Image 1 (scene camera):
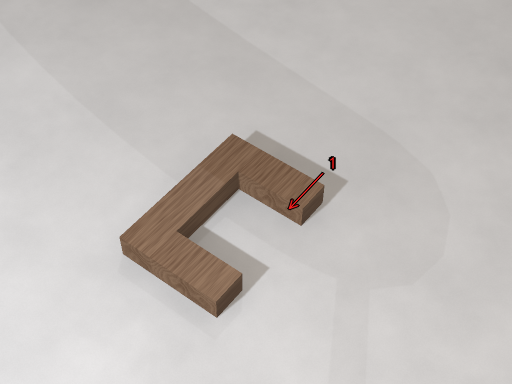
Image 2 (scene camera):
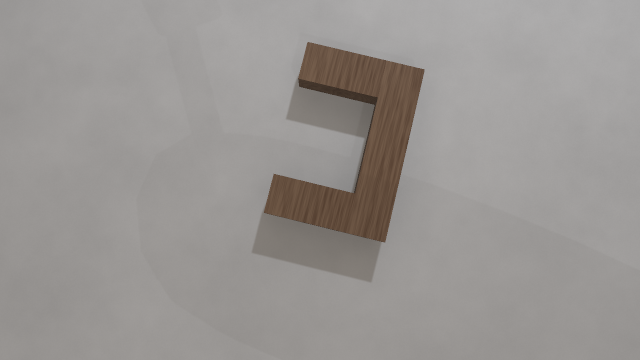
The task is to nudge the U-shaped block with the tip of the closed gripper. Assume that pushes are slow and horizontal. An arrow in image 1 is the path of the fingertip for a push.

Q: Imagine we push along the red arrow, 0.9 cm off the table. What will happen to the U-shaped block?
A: It slides, and turns clockwise by about 15° (seen from above).

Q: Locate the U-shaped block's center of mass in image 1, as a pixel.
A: (216, 213)
